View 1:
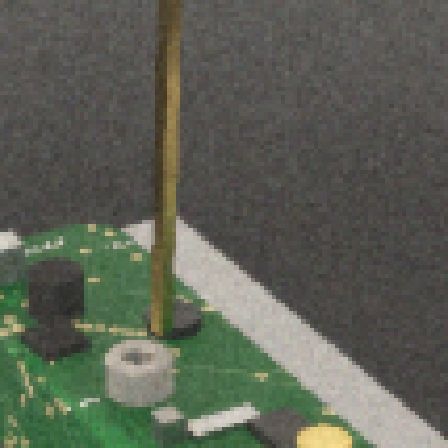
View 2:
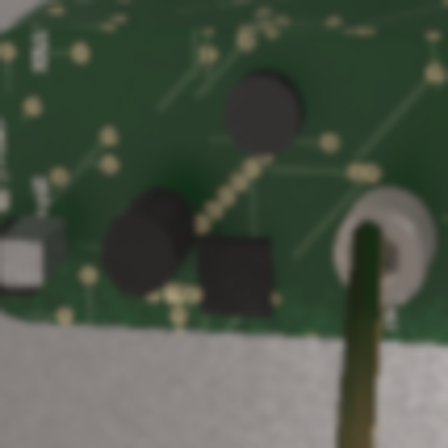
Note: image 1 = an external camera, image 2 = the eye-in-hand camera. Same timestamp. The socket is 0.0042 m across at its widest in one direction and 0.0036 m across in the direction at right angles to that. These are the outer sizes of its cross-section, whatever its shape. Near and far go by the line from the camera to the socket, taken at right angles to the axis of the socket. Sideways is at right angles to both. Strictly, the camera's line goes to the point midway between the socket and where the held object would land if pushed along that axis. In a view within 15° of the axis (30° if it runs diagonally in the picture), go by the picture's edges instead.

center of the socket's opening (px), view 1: [138, 355]
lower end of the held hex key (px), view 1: [161, 327]
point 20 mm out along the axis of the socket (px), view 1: [135, 217]
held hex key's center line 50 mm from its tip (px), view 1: [169, 12]
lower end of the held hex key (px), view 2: [368, 235]
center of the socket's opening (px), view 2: [379, 259]
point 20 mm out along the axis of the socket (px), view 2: [322, 377]
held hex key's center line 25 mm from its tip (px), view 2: [358, 411]
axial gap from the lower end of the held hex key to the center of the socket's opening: 3.0 mm
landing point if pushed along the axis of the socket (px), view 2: [375, 220]
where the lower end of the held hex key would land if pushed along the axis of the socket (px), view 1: [161, 347]
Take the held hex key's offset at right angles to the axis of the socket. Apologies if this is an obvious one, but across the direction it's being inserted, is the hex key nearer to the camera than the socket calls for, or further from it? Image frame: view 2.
nearer
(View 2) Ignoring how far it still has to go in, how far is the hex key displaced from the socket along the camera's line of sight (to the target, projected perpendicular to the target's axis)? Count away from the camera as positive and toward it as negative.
-2.9 mm
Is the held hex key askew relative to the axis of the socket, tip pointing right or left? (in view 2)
left
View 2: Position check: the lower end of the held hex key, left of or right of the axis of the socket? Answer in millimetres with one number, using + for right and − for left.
-1.8
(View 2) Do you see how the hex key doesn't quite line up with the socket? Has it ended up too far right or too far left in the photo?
It's ended up too far left.
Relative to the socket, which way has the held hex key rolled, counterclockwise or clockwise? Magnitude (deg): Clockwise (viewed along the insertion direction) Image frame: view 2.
Can't tell exactly from this view: probably between 12° clockwise and 16° counterclockwise. I'd look again from closer, or from another side.
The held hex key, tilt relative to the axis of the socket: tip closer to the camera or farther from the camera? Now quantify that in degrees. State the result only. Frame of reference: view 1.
farther, 12°
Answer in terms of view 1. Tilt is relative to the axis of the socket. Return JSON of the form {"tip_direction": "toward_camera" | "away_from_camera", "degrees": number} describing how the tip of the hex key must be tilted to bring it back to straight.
{"tip_direction": "toward_camera", "degrees": 12}
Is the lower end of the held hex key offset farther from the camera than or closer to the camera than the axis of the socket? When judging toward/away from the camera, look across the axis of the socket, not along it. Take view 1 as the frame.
farther
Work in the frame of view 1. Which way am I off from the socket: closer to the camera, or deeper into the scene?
Deeper into the scene.
